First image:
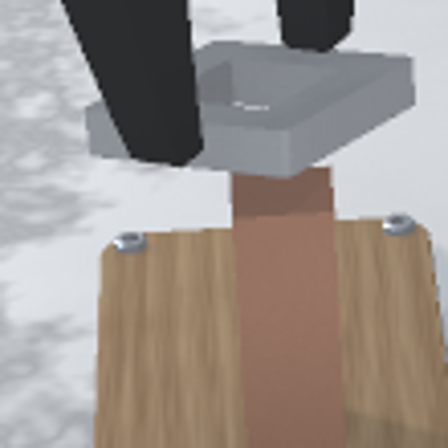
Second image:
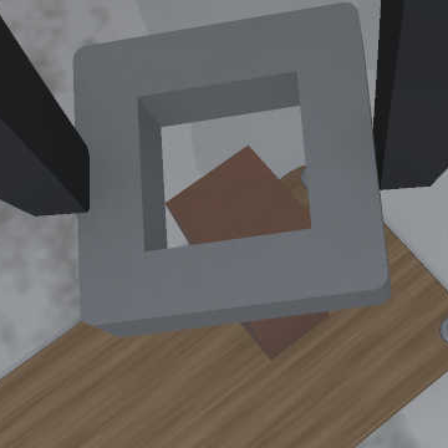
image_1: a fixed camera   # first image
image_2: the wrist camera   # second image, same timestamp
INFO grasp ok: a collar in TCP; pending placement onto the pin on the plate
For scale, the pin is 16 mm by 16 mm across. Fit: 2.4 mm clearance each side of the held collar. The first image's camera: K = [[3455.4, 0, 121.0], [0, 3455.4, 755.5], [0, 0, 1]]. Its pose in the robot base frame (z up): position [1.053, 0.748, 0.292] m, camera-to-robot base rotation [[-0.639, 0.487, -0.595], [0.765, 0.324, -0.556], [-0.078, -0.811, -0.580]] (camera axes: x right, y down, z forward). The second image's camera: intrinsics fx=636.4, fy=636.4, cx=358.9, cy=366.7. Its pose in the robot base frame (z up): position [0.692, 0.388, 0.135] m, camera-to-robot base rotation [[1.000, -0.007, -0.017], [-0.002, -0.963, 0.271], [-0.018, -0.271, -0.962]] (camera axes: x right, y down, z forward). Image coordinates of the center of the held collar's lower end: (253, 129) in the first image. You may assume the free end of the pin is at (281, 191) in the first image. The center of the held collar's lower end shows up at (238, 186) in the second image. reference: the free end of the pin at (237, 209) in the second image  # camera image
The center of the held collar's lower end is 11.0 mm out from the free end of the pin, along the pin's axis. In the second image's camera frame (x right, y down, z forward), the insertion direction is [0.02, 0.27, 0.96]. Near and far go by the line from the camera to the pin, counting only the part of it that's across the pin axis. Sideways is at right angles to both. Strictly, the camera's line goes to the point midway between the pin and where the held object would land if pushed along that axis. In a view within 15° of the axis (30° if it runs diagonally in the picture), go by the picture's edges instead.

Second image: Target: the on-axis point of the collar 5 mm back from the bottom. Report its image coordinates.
(227, 169)

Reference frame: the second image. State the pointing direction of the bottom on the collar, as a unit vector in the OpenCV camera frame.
[0.10, 0.16, 0.98]

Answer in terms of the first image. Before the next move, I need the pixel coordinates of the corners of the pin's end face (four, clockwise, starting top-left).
(230, 172), (331, 165), (335, 211), (231, 218)

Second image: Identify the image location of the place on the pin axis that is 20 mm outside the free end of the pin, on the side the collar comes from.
(204, 125)

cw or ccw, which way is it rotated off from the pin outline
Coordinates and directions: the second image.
cw

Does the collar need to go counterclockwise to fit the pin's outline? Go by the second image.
Yes

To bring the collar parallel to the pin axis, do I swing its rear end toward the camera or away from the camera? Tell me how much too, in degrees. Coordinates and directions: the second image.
4° away

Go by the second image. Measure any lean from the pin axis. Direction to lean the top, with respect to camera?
Away from the camera.

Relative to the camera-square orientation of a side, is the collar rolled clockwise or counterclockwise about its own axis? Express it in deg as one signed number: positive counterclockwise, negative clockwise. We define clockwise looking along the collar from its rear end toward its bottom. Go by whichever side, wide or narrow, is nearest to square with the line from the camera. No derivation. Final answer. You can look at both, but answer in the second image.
-27

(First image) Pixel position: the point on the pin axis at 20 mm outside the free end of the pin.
(275, 73)

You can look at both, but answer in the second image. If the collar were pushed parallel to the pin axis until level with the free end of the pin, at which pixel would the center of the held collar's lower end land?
(253, 225)

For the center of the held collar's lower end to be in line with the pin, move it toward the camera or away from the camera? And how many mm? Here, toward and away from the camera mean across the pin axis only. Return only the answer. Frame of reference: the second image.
3.6 mm away

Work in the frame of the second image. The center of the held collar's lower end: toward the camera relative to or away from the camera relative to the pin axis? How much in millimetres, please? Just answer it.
3.6 mm toward

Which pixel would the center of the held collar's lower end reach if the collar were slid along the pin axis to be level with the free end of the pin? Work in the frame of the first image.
(257, 193)

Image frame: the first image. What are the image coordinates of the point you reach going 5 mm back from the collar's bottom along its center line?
(250, 98)

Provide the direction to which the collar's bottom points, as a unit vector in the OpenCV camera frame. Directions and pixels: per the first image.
[0.11, 0.88, 0.46]

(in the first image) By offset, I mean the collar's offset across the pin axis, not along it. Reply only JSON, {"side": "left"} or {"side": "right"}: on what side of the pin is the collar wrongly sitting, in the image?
{"side": "left"}

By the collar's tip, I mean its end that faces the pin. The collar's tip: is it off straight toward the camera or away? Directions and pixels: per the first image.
Toward, by 8°.

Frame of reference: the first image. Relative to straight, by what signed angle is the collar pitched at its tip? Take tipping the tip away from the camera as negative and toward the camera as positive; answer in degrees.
+8°
